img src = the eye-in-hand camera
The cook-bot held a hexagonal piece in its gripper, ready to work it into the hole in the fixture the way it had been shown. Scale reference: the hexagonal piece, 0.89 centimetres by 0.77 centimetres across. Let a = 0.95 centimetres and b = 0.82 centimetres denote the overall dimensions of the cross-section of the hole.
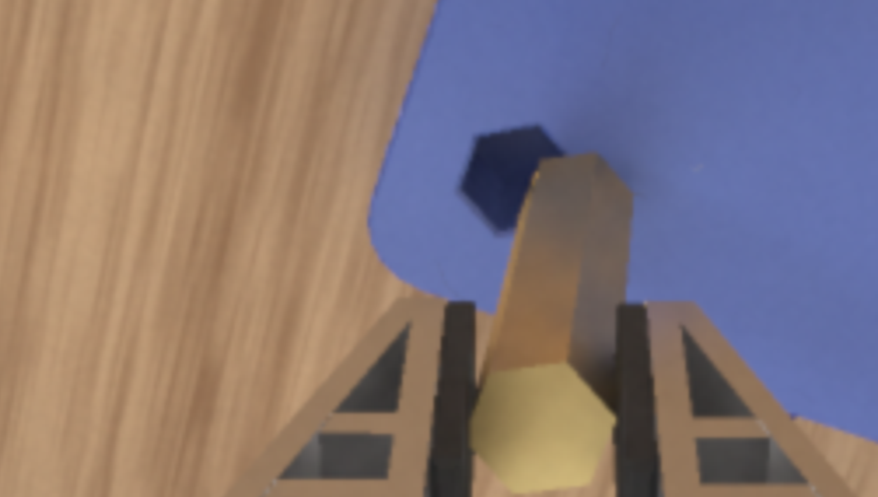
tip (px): (577, 202)
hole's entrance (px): (518, 181)
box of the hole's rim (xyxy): [461, 128, 575, 232]
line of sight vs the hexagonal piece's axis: 18°
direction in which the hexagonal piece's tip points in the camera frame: [0.07, -0.33, 0.94]
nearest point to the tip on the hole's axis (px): (517, 187)
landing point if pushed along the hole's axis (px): (577, 196)
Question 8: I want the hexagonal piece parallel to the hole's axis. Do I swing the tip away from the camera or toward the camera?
toward
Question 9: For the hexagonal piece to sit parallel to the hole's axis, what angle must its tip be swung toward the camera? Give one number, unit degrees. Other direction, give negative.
+5
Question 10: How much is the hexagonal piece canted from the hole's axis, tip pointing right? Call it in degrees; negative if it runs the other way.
+2
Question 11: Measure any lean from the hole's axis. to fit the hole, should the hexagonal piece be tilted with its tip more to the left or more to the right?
left
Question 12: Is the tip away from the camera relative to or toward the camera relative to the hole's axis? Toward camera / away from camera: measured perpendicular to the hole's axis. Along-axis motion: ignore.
away
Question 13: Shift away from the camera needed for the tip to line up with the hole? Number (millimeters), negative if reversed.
-1
